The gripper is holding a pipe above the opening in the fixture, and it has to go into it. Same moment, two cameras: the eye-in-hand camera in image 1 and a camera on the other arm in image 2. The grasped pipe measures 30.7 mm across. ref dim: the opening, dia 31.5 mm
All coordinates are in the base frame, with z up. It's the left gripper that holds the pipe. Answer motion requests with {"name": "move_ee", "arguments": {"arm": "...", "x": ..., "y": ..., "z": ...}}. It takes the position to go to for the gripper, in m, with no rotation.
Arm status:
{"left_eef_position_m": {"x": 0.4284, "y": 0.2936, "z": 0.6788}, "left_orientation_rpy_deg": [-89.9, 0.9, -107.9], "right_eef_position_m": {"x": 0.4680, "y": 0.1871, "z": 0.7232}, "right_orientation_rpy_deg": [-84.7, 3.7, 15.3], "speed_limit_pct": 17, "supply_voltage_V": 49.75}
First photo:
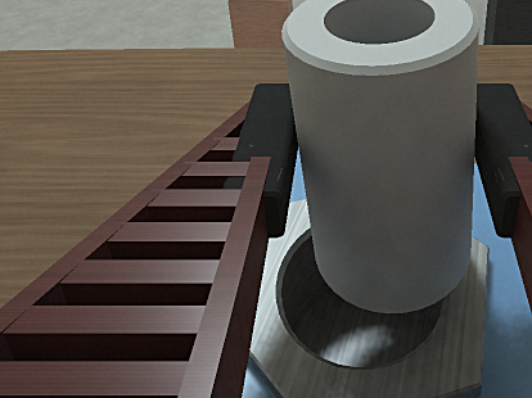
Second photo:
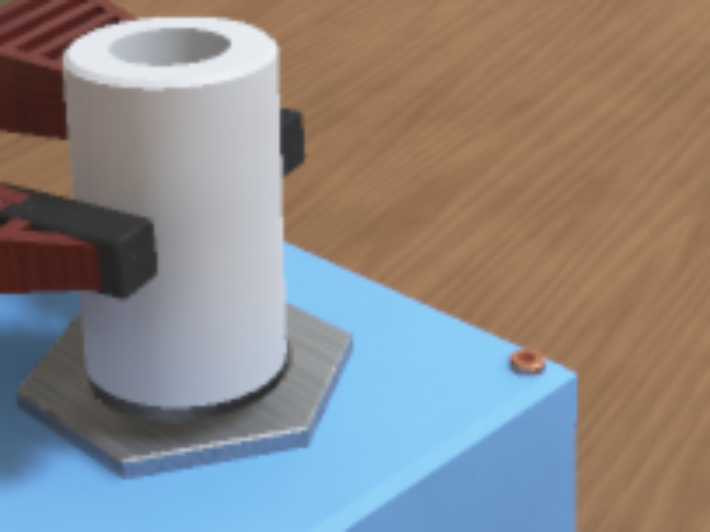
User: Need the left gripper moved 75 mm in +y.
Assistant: {"name": "move_ee", "arguments": {"arm": "left", "x": 0.4284, "y": 0.3686, "z": 0.6788}}
